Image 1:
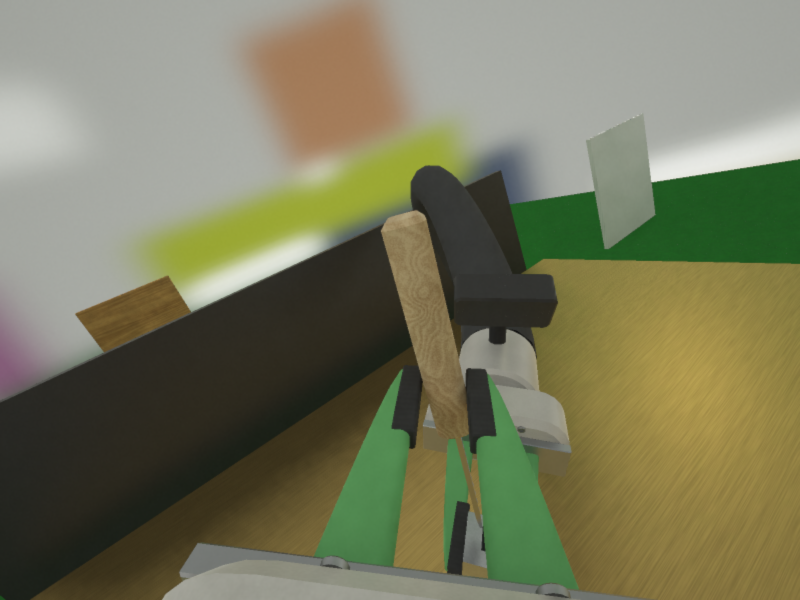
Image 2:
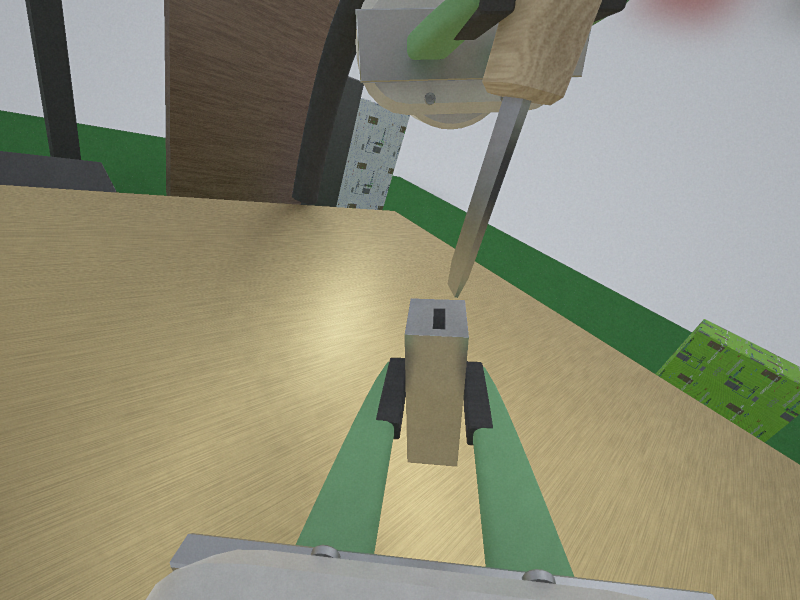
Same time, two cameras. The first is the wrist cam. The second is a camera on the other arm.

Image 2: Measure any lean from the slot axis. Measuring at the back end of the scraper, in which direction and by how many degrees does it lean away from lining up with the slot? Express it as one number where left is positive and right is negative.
-14°

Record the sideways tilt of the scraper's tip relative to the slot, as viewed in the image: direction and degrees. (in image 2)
Left, 14°

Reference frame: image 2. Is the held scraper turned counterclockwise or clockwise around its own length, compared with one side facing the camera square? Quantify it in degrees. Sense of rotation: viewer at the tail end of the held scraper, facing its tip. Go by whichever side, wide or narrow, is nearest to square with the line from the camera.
Counterclockwise, 25°

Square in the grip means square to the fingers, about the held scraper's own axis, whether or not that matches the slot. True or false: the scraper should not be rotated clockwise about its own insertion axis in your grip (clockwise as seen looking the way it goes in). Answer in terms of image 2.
False

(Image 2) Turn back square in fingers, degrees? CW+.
+7°

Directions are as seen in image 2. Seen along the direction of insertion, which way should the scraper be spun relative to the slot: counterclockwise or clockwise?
It should be spun clockwise.

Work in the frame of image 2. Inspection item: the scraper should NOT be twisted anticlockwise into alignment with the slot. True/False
True
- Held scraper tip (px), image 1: (479, 519)
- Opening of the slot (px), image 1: (486, 537)
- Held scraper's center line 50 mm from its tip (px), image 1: (457, 432)
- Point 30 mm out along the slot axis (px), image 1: (491, 491)
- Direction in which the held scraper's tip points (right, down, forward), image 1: [0.25, 0.91, 0.31]
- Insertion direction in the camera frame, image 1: [0.03, 0.92, 0.39]
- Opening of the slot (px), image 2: (439, 318)
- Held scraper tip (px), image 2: (452, 290)
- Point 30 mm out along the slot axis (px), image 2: (442, 234)
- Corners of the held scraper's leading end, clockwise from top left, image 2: (447, 284), (450, 284), (457, 297), (454, 297)
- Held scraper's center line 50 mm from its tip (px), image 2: (508, 124)
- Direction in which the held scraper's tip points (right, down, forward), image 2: [-0.21, 0.84, 0.50]
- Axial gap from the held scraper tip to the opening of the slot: 10.9 mm
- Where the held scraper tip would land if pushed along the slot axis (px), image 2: (450, 318)
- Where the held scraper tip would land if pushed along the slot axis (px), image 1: (477, 534)
